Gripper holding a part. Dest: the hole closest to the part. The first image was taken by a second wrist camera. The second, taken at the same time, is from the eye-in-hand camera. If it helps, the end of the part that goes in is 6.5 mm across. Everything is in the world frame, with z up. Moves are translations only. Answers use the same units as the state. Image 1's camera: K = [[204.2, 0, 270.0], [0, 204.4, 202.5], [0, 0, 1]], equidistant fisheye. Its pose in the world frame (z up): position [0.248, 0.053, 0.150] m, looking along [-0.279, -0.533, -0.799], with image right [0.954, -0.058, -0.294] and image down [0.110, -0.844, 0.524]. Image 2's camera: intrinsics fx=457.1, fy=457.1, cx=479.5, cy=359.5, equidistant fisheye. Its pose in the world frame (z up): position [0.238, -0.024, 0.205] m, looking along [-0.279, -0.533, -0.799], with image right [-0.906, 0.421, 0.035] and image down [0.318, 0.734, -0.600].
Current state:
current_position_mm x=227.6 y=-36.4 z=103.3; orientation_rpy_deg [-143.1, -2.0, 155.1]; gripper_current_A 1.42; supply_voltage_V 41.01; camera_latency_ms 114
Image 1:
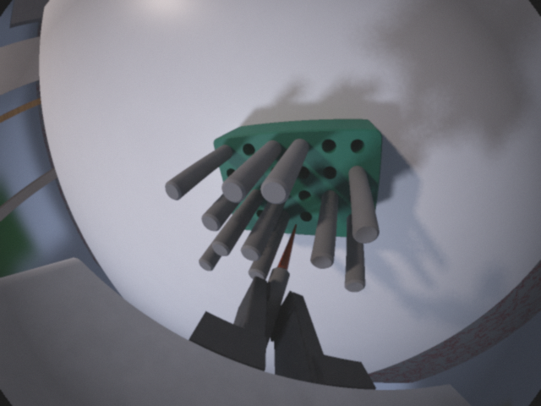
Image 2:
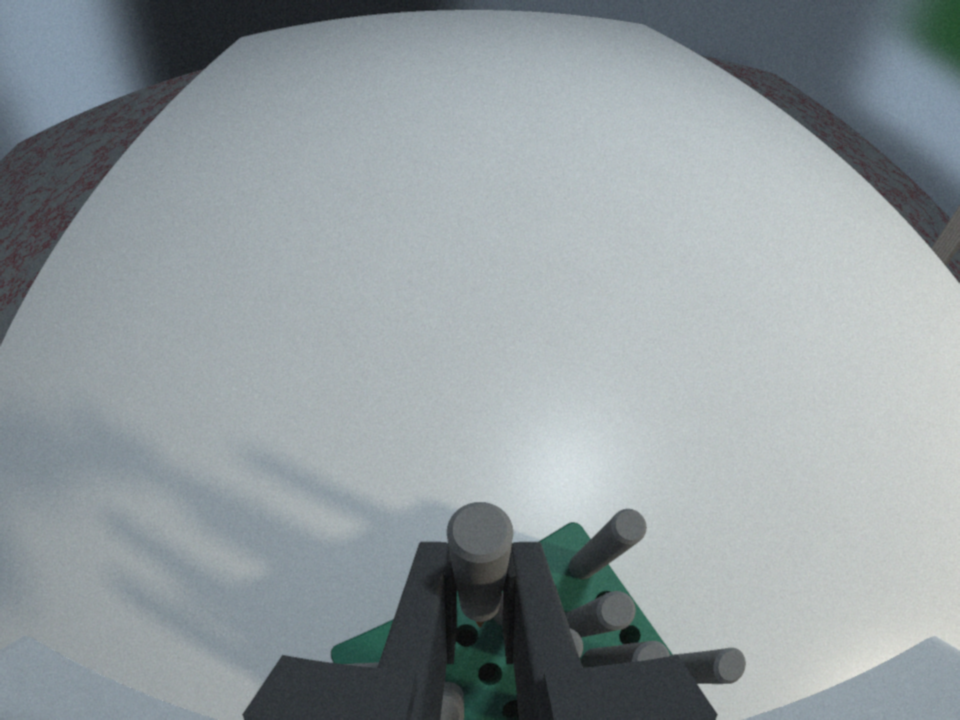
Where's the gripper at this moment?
x=227.6 y=-36.4 z=103.3
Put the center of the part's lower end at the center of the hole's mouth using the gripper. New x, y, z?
x=232.9 y=-35.5 z=94.5
